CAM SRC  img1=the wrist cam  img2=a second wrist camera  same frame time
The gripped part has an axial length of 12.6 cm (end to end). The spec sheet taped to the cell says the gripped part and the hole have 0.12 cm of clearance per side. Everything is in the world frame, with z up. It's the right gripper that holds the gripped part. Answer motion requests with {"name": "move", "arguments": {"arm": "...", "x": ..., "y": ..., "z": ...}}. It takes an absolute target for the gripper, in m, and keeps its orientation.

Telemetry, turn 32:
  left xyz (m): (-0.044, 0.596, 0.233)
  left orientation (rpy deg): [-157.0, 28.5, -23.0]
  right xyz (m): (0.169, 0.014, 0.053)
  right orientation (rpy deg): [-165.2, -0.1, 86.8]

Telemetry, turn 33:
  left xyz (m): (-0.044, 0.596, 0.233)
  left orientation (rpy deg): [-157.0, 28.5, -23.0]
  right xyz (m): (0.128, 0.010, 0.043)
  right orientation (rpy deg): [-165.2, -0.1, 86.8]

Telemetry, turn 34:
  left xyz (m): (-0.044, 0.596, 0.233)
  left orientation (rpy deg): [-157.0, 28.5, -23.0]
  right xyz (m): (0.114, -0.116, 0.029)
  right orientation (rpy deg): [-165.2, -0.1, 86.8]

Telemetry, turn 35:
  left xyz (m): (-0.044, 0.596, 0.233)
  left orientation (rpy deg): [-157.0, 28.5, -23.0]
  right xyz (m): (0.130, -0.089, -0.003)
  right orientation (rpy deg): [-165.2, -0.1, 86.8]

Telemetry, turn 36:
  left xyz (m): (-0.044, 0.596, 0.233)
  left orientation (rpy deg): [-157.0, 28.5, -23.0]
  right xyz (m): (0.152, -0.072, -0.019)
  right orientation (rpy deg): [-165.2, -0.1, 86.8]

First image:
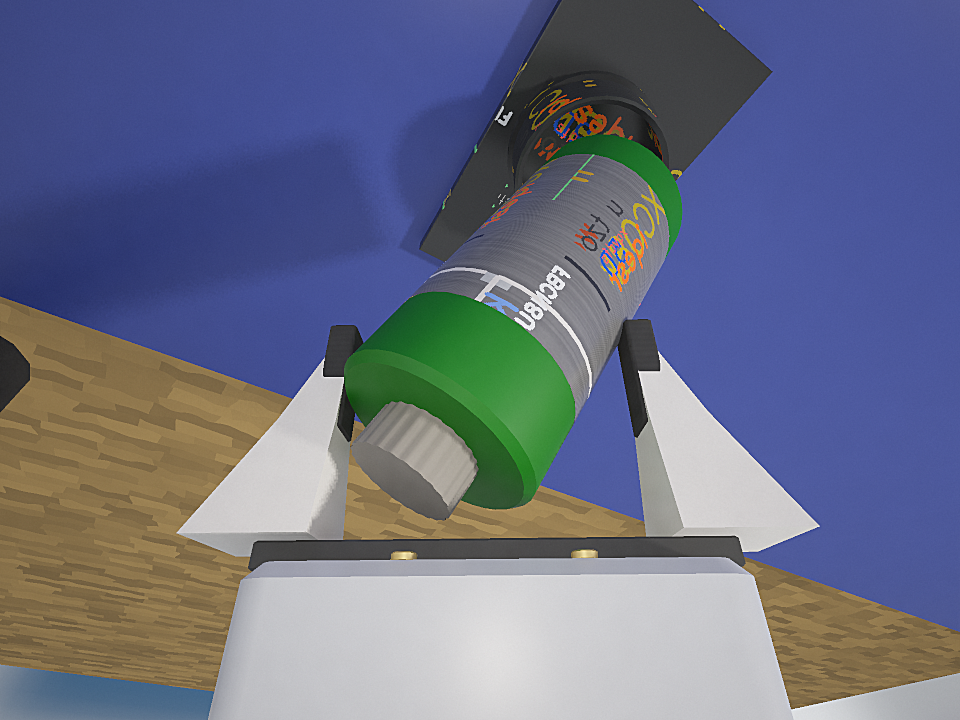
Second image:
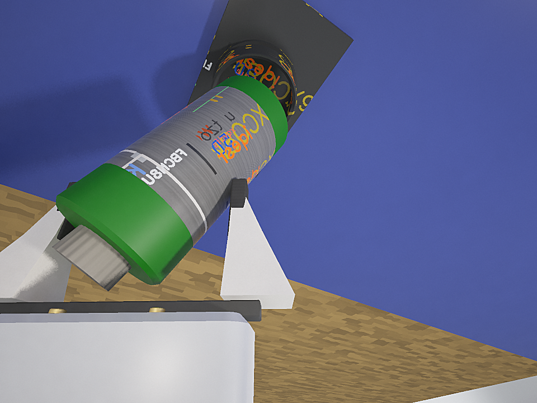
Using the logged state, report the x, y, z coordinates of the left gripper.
(-0.044, 0.596, 0.233)
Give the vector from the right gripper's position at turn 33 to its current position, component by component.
(0.024, -0.082, -0.062)
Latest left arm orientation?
[-157.0, 28.5, -23.0]
